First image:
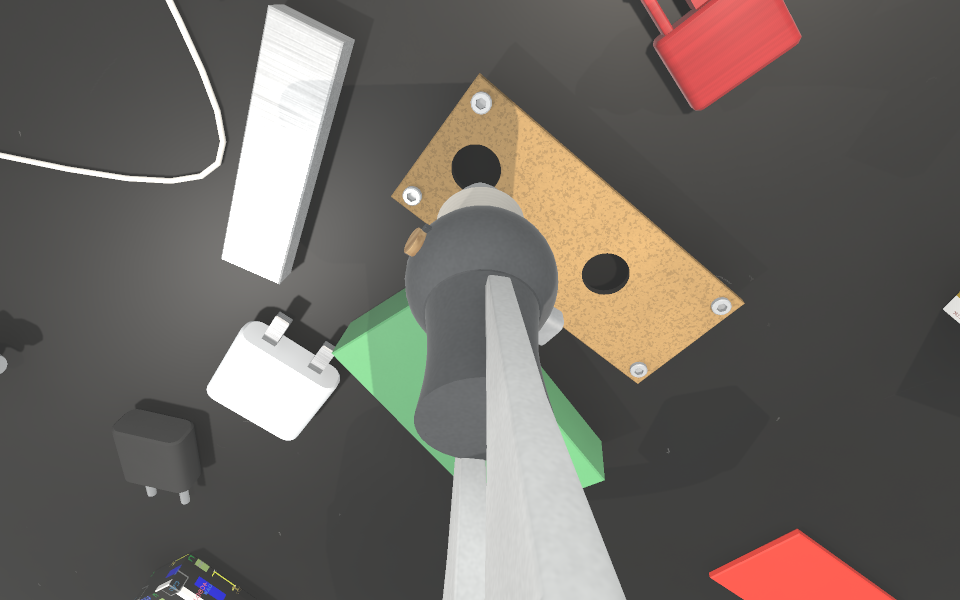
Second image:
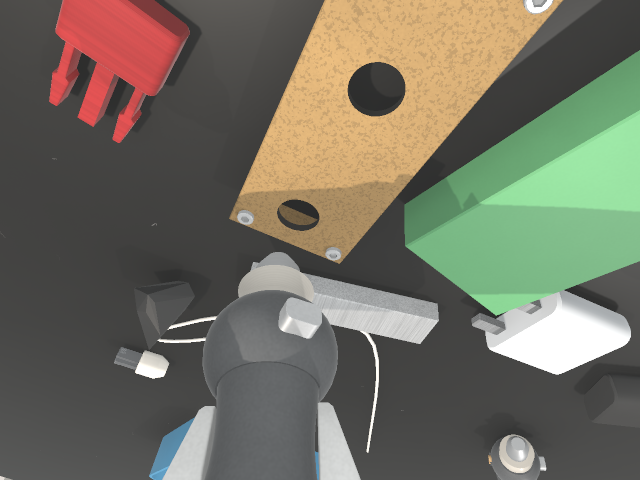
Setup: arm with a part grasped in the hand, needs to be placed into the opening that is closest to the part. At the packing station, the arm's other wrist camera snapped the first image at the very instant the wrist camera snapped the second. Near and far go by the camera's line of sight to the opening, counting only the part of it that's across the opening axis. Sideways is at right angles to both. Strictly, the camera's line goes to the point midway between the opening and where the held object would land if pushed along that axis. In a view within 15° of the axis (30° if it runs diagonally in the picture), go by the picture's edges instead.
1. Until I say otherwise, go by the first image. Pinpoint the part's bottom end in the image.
(480, 196)
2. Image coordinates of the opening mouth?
(476, 169)
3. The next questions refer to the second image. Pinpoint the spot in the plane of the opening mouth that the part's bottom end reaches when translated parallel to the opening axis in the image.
(293, 206)
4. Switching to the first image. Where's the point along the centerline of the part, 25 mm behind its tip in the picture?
(481, 251)
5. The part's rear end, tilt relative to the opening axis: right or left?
Right
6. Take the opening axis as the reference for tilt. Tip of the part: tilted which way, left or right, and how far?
12° to the left
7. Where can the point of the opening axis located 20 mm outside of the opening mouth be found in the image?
(466, 190)
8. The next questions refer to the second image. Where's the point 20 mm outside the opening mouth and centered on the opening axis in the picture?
(288, 256)
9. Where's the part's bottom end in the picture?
(278, 262)
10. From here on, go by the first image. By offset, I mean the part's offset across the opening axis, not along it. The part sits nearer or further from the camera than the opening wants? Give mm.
Nearer, 2.5 mm.
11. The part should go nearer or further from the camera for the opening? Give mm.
Further, 2.5 mm.
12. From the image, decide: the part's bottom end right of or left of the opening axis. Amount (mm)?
Right, 4.2 mm
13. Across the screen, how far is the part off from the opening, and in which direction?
4.2 mm to the right
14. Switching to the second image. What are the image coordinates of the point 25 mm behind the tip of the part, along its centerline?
(274, 321)
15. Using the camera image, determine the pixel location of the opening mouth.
(298, 215)
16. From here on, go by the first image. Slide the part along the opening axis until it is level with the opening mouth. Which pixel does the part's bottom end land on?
(491, 168)
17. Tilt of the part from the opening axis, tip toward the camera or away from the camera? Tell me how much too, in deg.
Toward, 7°
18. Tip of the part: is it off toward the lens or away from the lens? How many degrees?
Toward the lens, 7°
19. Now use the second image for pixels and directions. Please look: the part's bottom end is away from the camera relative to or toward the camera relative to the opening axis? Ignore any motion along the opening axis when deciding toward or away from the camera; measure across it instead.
Toward
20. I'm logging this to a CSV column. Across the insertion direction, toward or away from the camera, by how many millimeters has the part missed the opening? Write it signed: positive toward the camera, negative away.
4.1
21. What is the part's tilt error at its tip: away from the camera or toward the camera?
The tip is off by 12° away from the camera.
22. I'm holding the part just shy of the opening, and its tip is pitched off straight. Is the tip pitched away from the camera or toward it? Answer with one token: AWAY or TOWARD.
AWAY
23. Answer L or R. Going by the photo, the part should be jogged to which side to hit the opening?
R
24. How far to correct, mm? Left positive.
-2.7 mm
